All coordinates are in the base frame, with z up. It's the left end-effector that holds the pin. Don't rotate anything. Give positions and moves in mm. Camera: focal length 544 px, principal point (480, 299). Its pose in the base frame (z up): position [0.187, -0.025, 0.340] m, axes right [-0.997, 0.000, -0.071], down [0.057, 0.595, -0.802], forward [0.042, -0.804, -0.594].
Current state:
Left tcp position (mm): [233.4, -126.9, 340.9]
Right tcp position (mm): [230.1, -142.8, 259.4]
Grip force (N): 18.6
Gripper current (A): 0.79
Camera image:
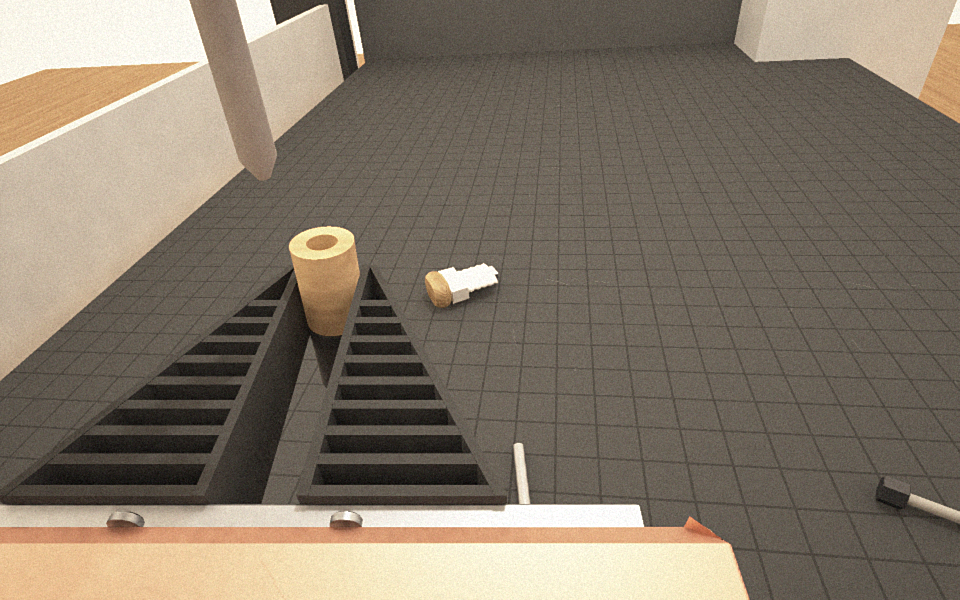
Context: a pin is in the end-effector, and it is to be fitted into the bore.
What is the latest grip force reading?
18.6 N

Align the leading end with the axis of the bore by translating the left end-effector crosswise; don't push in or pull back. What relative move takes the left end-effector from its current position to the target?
[-5.4, -10.5, -0.3]

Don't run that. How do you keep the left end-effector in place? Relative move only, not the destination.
[0.0, 0.0, 0.0]
